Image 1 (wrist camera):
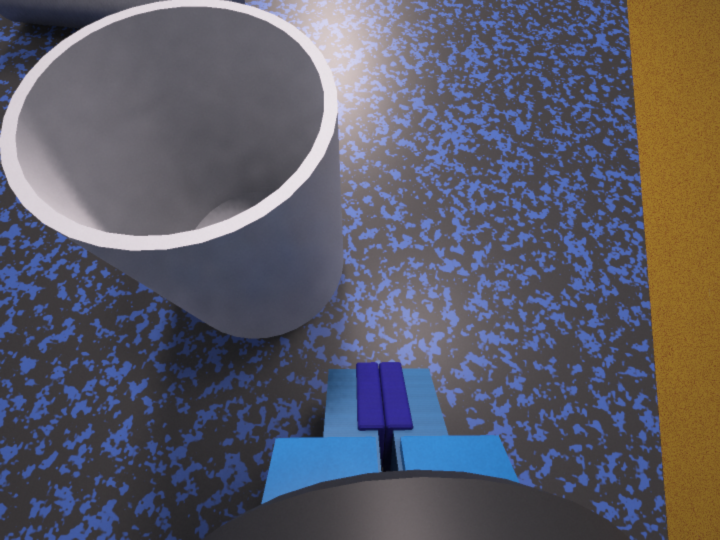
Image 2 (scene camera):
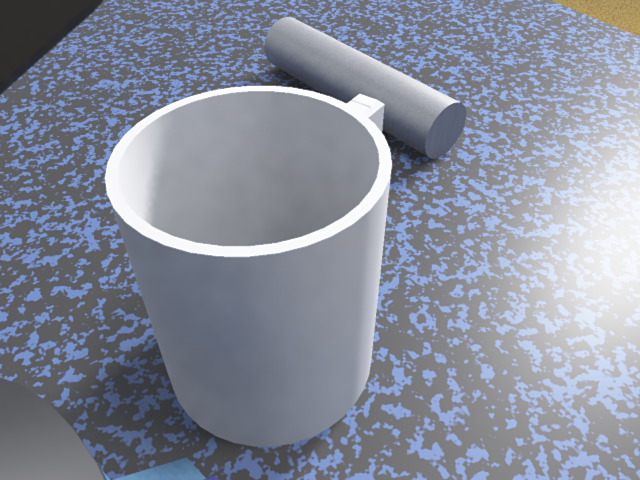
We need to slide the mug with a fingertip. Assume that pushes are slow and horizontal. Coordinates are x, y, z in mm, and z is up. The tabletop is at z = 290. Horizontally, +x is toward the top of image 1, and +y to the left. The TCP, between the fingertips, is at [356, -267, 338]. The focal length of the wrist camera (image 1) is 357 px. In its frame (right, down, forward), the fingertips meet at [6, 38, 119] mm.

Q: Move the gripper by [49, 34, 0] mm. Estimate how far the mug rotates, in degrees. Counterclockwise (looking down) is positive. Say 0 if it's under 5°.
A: 0

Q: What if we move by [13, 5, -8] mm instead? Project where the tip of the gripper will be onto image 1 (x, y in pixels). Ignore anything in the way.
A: [361, 347]

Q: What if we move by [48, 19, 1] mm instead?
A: [324, 252]

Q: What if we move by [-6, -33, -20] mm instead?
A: [461, 405]

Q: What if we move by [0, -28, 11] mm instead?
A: [471, 382]

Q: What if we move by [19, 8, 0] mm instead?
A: [352, 328]

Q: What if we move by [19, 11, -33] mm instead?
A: [346, 343]

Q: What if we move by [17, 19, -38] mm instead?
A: [327, 349]

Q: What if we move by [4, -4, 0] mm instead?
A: [389, 372]
